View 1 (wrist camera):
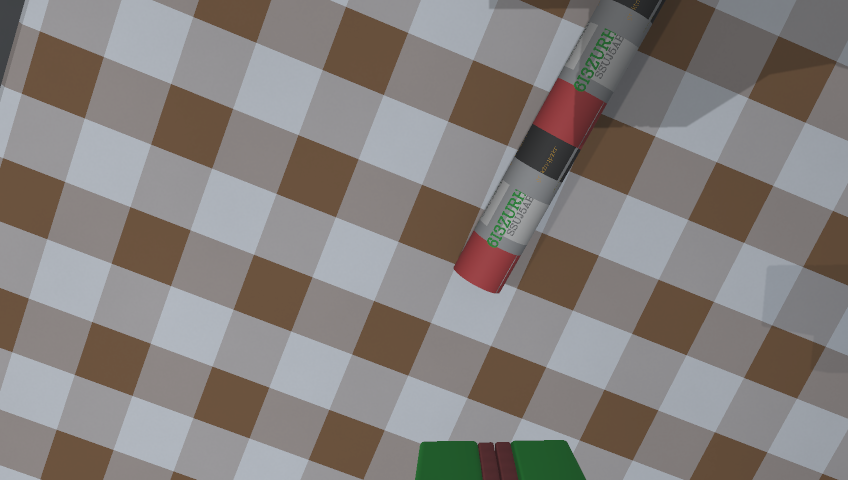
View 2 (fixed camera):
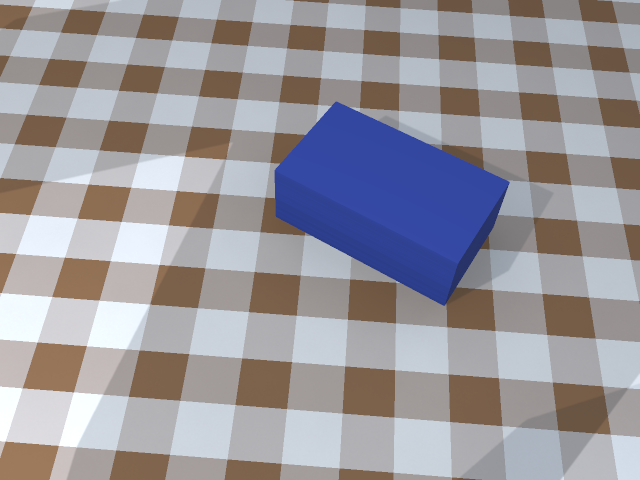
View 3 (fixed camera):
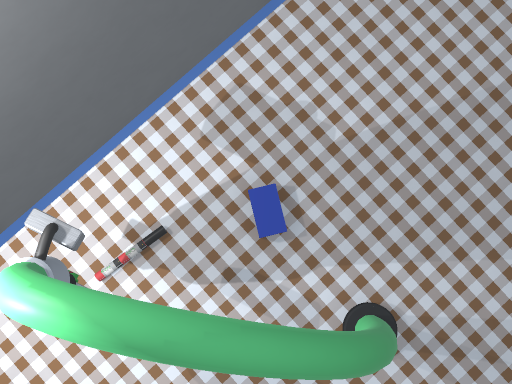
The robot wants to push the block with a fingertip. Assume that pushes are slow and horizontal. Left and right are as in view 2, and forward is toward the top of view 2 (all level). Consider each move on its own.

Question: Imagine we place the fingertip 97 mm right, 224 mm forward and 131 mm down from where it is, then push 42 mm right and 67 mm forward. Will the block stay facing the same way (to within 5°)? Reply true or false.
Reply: false

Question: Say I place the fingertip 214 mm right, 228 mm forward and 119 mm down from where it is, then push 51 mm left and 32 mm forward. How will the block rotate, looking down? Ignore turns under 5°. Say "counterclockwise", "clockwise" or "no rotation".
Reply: no rotation

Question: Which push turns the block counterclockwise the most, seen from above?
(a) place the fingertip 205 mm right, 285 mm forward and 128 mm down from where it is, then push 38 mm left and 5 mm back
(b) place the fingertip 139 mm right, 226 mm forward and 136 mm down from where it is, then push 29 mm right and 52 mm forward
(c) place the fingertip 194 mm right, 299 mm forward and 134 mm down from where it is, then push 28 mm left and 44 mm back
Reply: (b)
